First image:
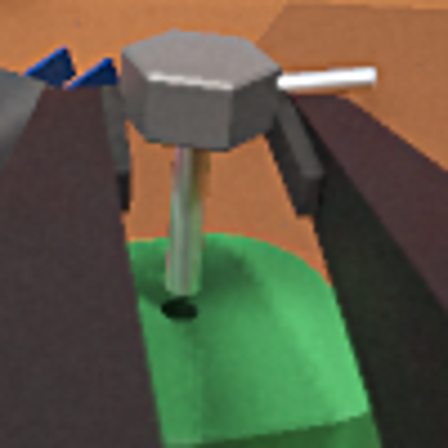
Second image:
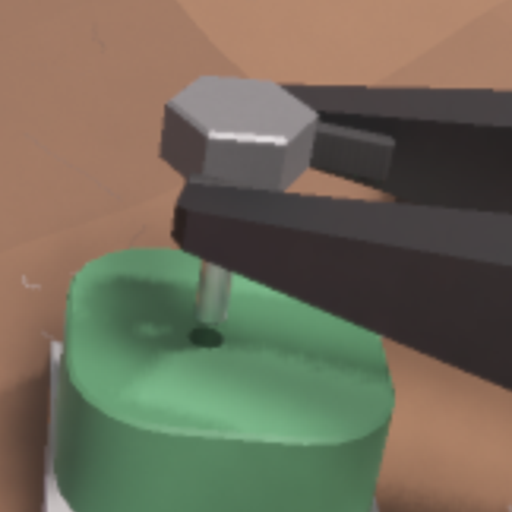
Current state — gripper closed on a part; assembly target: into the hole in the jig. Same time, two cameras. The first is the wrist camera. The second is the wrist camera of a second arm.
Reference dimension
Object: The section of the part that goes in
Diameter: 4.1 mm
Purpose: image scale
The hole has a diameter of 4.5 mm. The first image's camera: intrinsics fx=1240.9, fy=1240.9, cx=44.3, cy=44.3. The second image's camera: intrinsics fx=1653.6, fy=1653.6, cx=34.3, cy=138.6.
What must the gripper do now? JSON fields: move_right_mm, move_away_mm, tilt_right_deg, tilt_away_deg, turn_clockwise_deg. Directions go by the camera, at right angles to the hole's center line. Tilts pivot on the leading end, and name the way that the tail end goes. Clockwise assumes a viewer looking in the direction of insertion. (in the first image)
{"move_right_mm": -0.1, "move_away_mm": 0.0, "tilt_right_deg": 0, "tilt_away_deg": 0, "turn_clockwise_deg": 0}
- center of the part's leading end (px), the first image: (181, 291)
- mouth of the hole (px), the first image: (179, 310)
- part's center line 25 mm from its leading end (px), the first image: (197, 93)
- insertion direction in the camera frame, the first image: [-0.03, 0.93, 0.35]
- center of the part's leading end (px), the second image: (209, 320)
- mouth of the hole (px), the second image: (206, 337)
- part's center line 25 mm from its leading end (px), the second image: (237, 139)
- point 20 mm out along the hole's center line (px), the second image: (228, 197)
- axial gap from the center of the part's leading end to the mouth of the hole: 2.6 mm
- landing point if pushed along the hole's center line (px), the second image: (206, 337)
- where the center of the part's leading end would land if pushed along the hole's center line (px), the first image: (179, 310)
